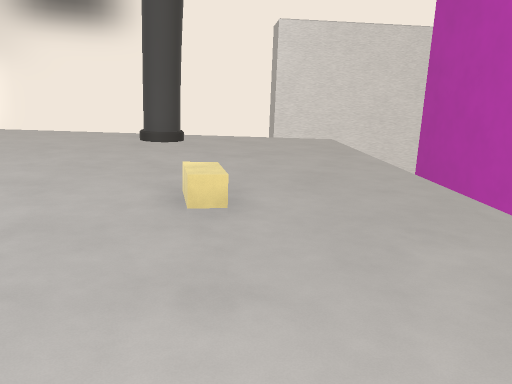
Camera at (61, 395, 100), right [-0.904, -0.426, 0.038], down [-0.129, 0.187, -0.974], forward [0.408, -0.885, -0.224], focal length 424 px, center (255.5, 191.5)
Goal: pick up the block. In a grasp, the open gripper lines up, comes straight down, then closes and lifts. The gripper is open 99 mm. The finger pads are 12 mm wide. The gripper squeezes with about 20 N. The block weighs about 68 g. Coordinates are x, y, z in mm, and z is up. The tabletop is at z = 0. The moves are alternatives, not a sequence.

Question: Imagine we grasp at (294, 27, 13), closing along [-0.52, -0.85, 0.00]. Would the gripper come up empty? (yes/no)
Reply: yes

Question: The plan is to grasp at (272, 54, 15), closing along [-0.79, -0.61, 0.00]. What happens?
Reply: It's held firmly, and lifts cleanly.

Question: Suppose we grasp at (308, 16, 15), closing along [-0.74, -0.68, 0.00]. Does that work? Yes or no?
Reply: No

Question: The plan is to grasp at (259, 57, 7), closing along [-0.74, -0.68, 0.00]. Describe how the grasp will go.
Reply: It's held firmly, and lifts cleanly.

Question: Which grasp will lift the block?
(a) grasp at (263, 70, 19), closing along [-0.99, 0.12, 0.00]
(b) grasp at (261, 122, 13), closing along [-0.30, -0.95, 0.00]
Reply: (a)

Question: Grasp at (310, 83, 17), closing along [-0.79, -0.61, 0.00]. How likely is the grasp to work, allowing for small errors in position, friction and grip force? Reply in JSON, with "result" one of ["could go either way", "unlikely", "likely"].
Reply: {"result": "unlikely"}

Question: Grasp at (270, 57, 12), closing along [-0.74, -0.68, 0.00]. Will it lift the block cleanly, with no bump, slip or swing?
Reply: Yes.

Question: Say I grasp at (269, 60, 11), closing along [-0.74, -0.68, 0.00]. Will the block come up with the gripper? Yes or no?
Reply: Yes

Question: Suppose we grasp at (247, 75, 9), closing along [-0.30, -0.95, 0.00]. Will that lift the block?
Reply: No.

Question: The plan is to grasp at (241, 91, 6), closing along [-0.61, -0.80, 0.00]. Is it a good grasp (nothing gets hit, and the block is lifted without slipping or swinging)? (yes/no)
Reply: no

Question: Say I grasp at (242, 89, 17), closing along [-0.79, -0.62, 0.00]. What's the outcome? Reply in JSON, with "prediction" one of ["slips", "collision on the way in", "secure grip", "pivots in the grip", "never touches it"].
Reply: {"prediction": "never touches it"}

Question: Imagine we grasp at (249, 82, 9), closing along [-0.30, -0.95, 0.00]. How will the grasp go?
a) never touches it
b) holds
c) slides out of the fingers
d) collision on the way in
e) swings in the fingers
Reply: c
